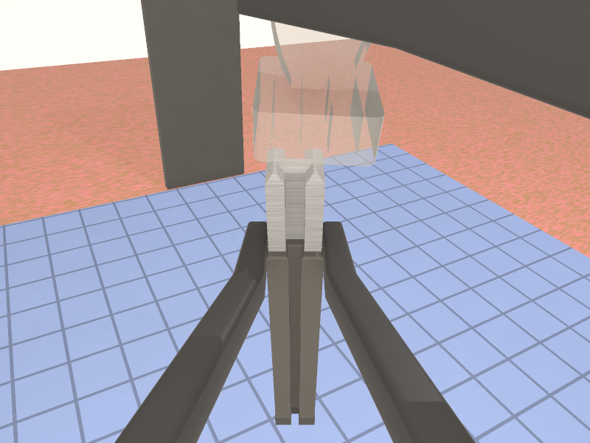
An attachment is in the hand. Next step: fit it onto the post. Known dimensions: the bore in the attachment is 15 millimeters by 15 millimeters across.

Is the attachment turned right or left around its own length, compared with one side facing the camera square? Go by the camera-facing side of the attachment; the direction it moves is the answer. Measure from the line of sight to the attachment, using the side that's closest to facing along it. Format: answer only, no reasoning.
right
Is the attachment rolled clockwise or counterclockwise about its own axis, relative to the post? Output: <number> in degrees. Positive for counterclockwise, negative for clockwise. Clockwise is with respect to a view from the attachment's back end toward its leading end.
0
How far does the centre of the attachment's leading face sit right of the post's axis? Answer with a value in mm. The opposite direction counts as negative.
3.8
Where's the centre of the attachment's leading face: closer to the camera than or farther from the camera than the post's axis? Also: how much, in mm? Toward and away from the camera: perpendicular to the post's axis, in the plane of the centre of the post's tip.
22.6 mm closer
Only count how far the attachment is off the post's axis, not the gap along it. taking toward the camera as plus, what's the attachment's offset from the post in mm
+22.6 mm
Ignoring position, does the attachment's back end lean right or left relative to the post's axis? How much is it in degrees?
3 degrees right
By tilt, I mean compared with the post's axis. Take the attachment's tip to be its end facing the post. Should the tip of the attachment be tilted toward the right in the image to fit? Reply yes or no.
yes
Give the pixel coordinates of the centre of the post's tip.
(294, 160)
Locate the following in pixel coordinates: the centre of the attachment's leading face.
(313, 132)
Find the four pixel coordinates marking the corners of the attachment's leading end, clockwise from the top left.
(260, 101), (363, 106), (375, 167), (252, 162)
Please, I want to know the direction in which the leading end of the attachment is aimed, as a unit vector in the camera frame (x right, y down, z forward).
[-0.05, 0.74, 0.67]
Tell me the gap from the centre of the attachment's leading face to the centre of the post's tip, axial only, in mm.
22.3
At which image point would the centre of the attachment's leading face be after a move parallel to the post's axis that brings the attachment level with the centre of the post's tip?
(310, 220)
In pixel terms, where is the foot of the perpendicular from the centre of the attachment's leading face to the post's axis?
(294, 77)
